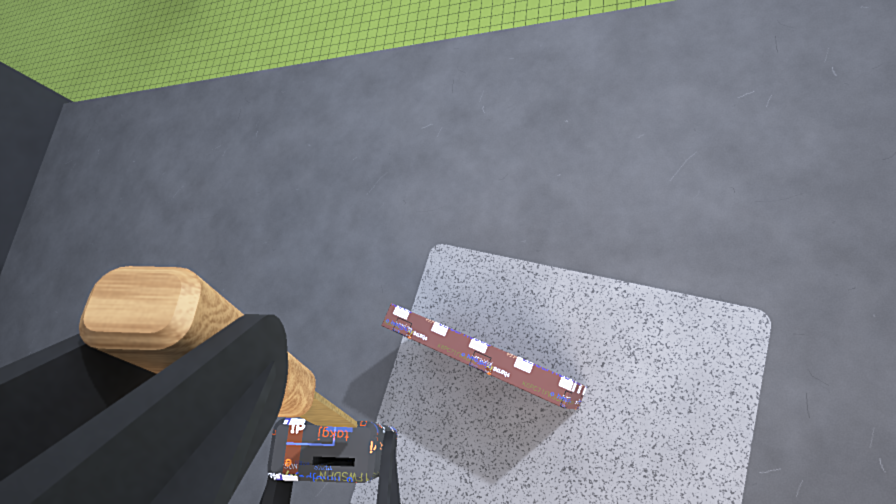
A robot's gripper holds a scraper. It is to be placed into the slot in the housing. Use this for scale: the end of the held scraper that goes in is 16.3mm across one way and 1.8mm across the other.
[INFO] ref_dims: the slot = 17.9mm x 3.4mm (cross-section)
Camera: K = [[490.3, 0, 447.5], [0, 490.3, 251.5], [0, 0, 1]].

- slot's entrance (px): (333, 461)
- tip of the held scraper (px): (340, 425)
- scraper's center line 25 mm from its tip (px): (325, 416)
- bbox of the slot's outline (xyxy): [312, 456, 355, 466]
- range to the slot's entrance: 23.1 cm
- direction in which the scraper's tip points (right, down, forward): [0.02, 0.45, 0.89]
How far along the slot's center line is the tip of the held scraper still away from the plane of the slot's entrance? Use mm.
Can't tell exactly when looking along the axis: probably 0 to 16 mm. A side view would help.
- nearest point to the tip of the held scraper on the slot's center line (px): (326, 462)
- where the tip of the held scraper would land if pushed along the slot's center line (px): (346, 426)
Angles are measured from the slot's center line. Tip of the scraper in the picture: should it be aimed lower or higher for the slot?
higher
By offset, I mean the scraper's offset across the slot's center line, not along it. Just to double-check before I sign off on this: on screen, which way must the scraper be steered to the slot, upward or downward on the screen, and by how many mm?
Downward, 13.9 mm
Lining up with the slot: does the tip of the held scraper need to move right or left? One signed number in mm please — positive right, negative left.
-4.4
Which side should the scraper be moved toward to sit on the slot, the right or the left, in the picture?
left
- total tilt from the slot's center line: 6 degrees
